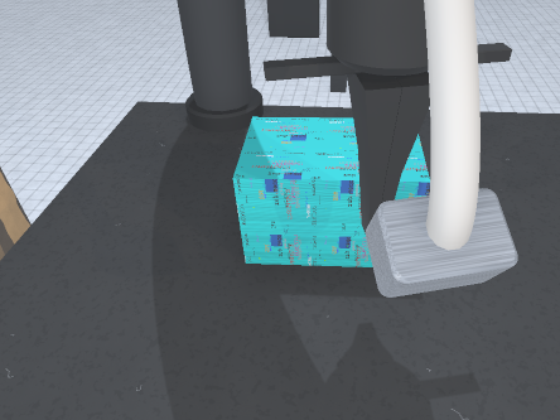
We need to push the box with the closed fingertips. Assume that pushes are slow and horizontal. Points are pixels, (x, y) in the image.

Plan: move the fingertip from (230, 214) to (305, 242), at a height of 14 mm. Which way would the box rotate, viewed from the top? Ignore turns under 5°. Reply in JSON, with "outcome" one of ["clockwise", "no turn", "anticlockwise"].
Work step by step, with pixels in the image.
In the image, it goes mostly right.
The center of mass is at (330, 190). Projected to the push's height, it's at (330, 216).
The push's line passes below the center of mass.
Pushing right, below the center of mass, turns it counterclockwise.
Answer: {"outcome": "anticlockwise"}
